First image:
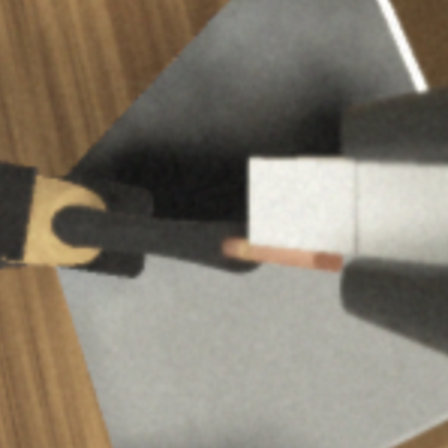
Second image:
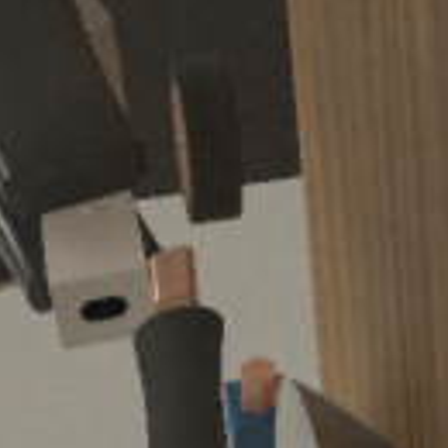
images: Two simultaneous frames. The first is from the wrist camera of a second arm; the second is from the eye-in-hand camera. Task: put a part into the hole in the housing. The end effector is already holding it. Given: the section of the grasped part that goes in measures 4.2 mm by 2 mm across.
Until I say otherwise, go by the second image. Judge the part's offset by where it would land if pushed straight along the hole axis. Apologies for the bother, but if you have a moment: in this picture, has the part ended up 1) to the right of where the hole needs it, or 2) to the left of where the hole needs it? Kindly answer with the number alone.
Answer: 1

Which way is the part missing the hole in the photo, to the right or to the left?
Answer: It's missing it to the right.

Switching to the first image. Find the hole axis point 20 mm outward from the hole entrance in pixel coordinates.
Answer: [165, 191]

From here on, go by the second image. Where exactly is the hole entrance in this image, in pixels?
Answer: [104, 309]

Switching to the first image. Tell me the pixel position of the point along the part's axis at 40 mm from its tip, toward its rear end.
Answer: [78, 226]

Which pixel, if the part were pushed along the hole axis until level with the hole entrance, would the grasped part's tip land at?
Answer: [354, 264]

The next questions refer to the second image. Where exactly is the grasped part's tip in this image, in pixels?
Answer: [172, 257]

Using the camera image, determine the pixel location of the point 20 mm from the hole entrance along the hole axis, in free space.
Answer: [123, 425]

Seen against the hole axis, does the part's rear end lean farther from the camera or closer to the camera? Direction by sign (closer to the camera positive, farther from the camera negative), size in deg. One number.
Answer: -1

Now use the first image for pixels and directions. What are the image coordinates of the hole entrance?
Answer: [292, 199]

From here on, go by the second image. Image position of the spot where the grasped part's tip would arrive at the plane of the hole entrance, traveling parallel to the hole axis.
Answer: [167, 239]

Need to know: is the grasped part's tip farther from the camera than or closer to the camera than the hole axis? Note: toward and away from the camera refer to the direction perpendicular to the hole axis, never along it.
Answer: Closer

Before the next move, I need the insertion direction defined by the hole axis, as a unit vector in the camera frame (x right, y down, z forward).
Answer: [-0.08, -0.62, 0.78]

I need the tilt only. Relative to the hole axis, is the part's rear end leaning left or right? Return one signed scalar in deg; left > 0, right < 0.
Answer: 5

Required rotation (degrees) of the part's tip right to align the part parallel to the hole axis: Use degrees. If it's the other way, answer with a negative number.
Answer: -5

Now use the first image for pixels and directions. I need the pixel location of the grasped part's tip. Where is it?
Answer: [328, 260]

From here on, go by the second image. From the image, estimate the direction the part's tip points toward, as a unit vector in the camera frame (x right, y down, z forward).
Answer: [0.00, -0.66, 0.75]
